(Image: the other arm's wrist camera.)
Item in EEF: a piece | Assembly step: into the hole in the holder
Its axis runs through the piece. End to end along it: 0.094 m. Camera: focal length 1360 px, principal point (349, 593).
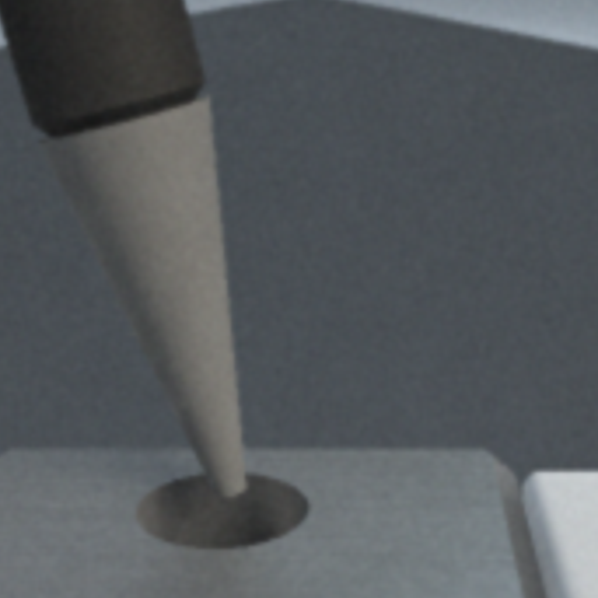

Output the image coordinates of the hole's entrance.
(222, 508)
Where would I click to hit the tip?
(231, 491)
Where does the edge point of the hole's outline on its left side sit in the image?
(135, 512)
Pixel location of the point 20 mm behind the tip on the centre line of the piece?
(152, 218)
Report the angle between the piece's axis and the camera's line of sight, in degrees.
72.5°
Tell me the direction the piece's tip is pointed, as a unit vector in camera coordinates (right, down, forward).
[0.23, 0.89, 0.39]
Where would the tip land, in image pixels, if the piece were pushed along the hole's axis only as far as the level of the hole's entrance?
(231, 496)
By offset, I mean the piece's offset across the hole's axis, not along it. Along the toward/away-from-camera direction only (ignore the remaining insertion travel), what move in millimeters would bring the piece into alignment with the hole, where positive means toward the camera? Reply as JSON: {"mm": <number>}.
{"mm": 1.9}
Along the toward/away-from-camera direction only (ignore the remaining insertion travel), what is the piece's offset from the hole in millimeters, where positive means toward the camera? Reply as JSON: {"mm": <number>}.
{"mm": -1.9}
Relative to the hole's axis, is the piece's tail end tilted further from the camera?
yes
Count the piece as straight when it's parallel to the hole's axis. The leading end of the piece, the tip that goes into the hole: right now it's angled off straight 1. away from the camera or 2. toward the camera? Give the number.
2
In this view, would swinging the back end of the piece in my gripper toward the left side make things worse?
Yes
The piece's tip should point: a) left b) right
a
